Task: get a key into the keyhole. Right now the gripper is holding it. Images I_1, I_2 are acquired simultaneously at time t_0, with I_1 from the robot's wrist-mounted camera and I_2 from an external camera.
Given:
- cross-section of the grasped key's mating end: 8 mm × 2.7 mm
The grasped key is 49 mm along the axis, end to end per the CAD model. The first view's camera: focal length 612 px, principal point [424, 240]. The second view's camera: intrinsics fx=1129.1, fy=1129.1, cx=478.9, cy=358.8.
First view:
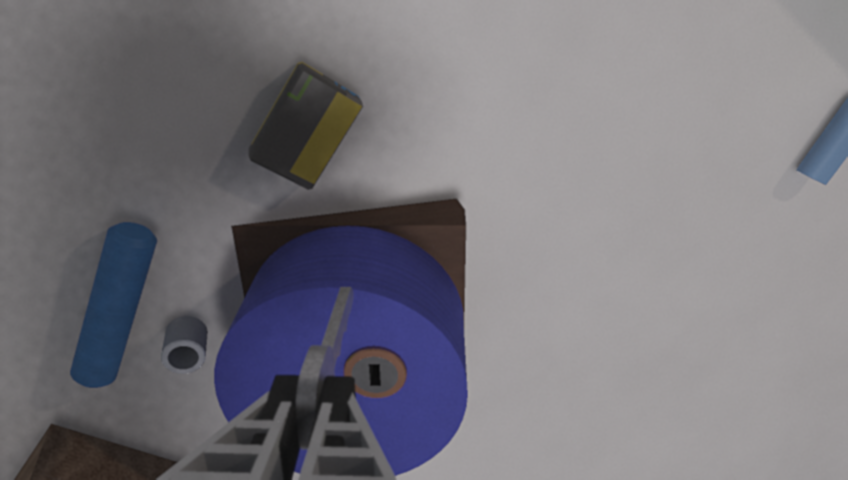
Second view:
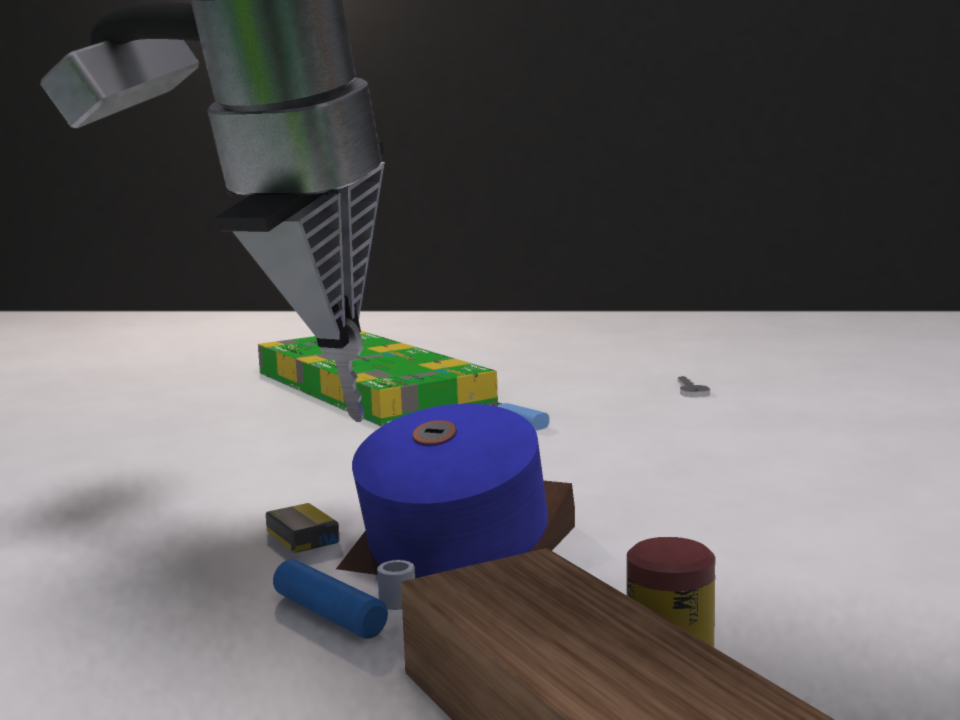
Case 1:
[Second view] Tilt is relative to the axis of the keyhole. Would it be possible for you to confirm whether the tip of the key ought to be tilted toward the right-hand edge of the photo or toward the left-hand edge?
It ought to be tilted toward the left-hand edge.
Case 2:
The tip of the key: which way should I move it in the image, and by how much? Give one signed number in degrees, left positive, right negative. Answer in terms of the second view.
1.8°
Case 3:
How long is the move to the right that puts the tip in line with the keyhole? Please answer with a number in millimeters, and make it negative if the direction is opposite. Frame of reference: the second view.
30.4
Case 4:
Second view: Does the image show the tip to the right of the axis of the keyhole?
No
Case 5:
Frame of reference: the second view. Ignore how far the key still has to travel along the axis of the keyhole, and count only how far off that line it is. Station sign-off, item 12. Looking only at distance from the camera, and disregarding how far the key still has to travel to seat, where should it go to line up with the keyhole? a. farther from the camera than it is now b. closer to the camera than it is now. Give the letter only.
b
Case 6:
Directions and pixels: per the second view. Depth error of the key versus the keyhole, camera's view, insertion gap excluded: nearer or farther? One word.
farther
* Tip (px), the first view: [348, 293]
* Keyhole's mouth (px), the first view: [374, 374]
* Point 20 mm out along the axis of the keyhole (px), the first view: [367, 424]
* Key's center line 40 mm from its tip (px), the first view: [317, 396]
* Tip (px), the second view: [359, 420]
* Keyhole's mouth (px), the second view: [434, 431]
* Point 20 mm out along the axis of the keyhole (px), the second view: [426, 390]
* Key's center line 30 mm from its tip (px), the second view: [344, 359]
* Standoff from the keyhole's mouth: 5.5 mm
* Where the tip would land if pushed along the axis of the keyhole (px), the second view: [362, 431]
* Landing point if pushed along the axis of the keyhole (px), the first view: [350, 282]
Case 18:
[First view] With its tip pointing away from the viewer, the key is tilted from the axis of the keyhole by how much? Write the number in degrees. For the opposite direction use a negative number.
0.8
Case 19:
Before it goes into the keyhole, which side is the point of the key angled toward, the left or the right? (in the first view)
It's angled toward the right.
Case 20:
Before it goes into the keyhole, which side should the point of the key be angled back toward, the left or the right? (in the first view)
It should be angled back toward the left.
